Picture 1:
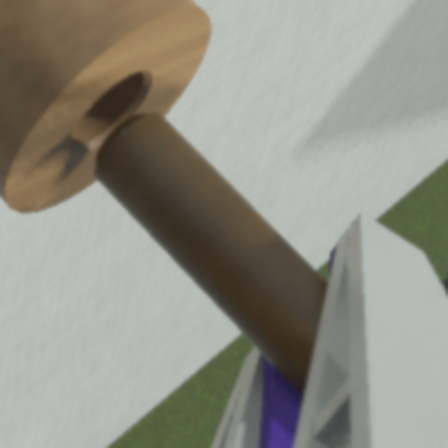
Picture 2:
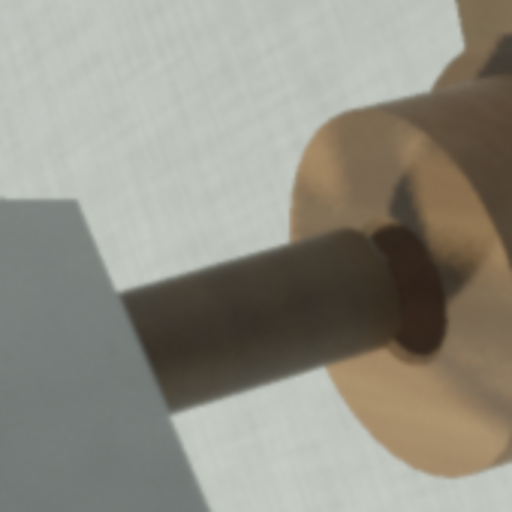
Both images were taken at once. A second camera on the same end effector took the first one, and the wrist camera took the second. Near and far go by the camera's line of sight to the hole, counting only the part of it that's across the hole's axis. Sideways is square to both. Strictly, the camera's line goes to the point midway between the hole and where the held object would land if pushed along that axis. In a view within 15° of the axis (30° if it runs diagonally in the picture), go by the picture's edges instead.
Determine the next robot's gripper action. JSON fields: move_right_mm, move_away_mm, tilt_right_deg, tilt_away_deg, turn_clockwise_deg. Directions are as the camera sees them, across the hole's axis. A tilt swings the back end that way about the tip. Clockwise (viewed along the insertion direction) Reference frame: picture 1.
{"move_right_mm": 0.8, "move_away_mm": -0.3, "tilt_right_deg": 0, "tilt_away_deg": 2, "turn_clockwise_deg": 0}
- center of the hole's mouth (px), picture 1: (111, 112)
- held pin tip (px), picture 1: (120, 138)
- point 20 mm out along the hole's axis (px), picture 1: (324, 328)
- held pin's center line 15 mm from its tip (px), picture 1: (277, 299)
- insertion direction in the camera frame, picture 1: [-0.67, -0.62, 0.40]
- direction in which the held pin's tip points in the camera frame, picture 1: [-0.67, -0.61, 0.43]
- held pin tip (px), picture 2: (373, 284)
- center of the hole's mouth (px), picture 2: (399, 291)
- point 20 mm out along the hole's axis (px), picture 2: (50, 386)
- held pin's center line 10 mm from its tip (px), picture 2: (206, 334)
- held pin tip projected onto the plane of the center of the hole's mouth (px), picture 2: (400, 276)
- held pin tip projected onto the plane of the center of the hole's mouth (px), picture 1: (104, 121)
